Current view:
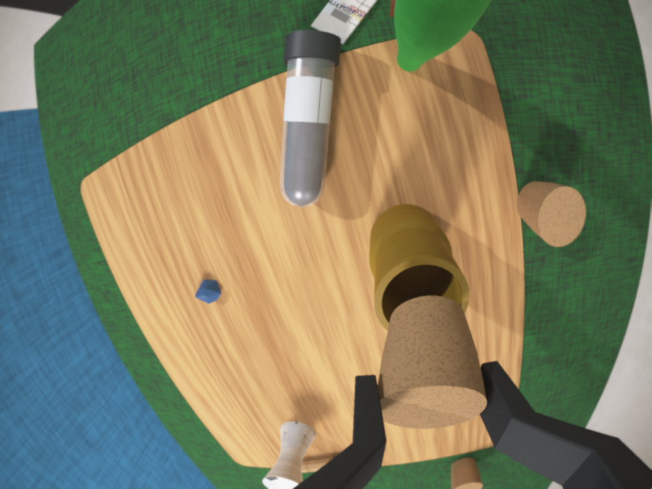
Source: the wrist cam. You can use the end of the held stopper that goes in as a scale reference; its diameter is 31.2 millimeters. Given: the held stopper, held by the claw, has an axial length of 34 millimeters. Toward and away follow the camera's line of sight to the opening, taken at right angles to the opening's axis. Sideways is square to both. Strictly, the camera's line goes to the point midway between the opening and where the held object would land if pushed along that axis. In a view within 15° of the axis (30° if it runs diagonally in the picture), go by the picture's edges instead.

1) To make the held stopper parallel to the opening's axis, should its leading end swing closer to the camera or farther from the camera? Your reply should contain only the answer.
Farther

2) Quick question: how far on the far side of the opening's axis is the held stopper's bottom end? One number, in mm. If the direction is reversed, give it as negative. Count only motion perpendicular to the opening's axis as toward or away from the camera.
1

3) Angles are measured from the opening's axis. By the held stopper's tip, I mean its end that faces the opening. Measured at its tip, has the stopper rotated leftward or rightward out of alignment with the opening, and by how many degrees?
Rightward, 8°
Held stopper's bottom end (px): (427, 321)
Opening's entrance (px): (422, 302)
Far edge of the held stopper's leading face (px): (433, 342)
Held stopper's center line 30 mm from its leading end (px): (430, 399)
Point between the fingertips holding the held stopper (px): (427, 387)
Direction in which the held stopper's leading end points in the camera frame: [0.17, -0.61, 0.78]
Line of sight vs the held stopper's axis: 52 degrees
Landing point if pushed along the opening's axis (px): (423, 305)
